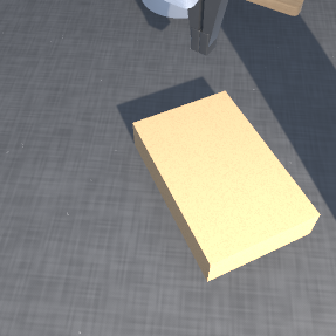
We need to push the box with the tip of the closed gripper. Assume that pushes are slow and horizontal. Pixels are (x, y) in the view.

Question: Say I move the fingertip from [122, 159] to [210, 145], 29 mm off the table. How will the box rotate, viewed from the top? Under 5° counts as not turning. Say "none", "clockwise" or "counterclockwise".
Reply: clockwise
